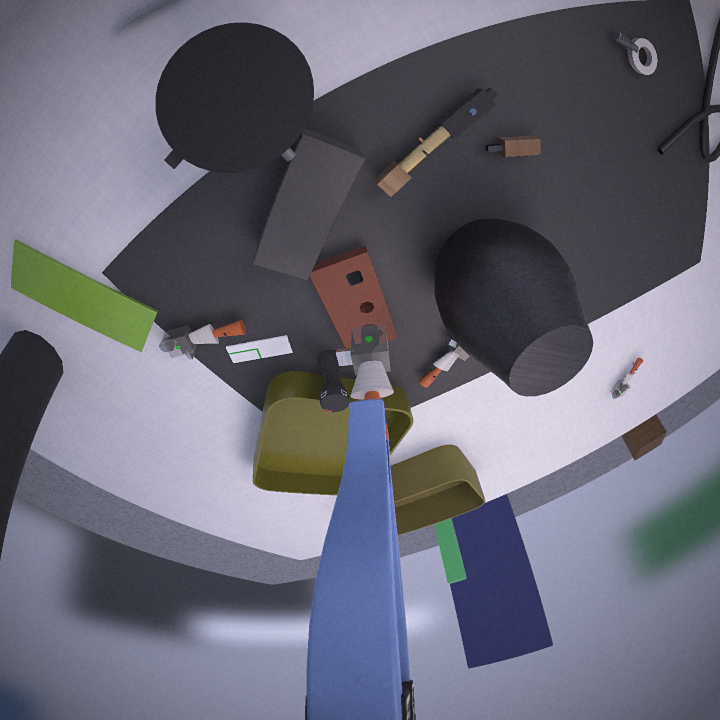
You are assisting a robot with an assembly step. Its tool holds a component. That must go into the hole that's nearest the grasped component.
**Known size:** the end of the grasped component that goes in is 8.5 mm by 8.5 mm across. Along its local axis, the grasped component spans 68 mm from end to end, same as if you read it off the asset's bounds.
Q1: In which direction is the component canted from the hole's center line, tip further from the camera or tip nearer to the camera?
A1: further
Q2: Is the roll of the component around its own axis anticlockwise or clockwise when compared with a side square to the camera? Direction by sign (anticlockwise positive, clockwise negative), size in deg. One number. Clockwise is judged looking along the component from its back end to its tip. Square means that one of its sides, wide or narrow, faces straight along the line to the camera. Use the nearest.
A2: 6
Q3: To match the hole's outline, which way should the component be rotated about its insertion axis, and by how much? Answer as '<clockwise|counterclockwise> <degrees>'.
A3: counterclockwise 10
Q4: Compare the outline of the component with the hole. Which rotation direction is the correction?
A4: Counterclockwise
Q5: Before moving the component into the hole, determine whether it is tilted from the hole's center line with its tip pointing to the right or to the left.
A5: right
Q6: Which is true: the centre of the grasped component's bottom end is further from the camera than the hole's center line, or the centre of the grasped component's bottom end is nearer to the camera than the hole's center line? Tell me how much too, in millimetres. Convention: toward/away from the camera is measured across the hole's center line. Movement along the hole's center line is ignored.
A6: 1.3 mm nearer
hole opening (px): (354, 278)
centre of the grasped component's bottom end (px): (369, 327)
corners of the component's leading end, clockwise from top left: (364, 324), (374, 323), (375, 330), (365, 332)
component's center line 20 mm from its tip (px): (370, 353)
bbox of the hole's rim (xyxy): [345, 270, 363, 286]
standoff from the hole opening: 51.3 mm
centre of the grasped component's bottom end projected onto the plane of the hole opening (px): (357, 275)
